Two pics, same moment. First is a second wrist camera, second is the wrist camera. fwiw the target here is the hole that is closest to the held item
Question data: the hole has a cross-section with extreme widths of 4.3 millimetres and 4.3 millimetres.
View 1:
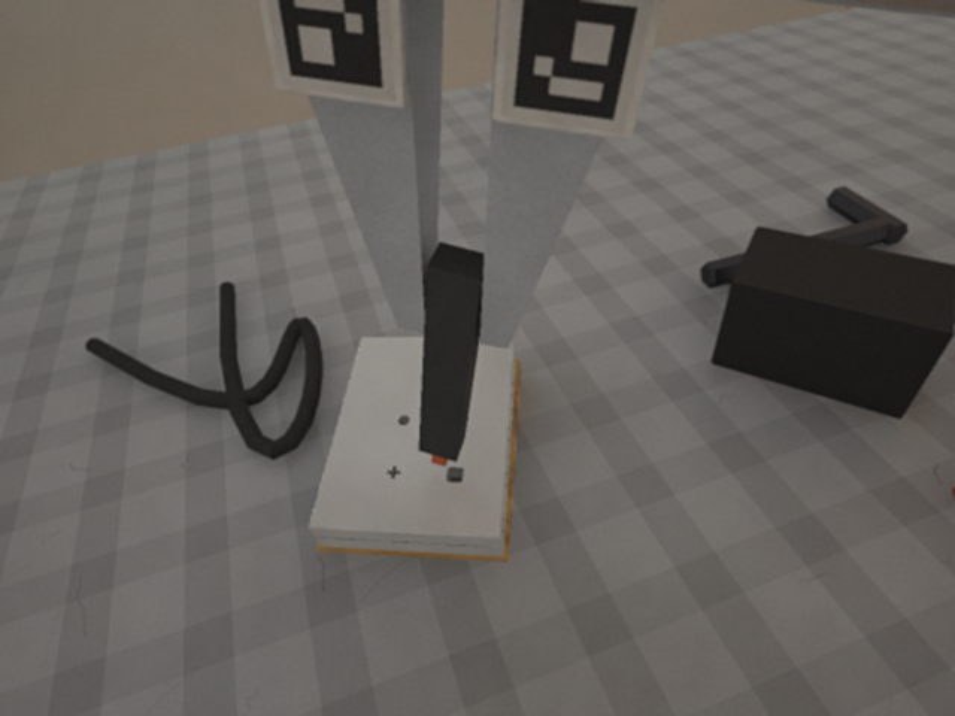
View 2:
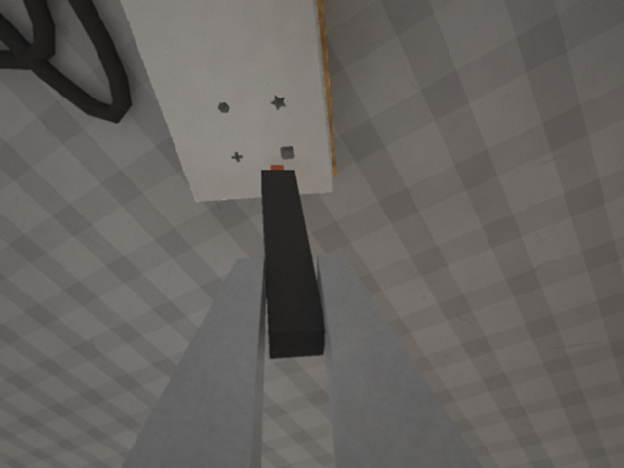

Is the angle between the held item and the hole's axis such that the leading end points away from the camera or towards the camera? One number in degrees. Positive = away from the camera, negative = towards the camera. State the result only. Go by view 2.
6
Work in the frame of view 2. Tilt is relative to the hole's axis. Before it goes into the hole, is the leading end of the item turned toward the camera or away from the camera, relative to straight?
away
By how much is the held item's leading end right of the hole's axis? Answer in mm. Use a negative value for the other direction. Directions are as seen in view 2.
-2
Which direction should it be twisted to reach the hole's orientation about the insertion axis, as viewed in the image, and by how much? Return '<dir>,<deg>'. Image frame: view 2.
counterclockwise,11
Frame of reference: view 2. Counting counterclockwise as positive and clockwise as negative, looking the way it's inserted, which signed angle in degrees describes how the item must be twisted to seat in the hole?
11°
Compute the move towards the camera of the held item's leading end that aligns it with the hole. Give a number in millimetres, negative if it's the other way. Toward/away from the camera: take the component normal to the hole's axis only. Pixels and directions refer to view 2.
1
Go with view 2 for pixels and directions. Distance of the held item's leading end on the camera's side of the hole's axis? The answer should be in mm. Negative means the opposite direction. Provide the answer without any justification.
-1
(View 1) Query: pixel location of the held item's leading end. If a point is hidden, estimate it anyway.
[440, 458]
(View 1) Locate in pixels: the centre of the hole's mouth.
[454, 474]
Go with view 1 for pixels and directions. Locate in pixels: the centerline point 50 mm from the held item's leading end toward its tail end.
[454, 315]
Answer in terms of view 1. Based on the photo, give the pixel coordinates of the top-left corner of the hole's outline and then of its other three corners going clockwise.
[447, 466], [464, 467], [462, 482], [445, 481]
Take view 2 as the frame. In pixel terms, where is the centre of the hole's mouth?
[287, 152]
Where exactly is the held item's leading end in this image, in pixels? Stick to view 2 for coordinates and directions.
[276, 170]
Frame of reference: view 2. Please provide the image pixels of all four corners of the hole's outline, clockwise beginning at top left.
[279, 147], [293, 146], [295, 158], [281, 159]
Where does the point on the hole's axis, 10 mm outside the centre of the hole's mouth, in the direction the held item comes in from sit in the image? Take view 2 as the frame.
[284, 169]
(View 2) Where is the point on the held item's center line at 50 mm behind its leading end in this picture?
[291, 290]
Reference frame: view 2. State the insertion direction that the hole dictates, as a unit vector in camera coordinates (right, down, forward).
[0.05, -0.65, 0.76]
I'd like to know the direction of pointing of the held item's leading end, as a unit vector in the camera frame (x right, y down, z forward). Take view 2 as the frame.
[-0.13, -0.60, 0.79]
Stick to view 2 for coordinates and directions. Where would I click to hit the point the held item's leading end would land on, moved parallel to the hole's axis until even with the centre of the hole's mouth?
[280, 155]
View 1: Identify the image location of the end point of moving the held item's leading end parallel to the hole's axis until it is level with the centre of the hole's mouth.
[445, 476]
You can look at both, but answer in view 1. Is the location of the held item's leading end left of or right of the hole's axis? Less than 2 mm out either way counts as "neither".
Left
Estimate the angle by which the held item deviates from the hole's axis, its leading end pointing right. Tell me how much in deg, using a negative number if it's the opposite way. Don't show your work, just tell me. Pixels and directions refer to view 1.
-11
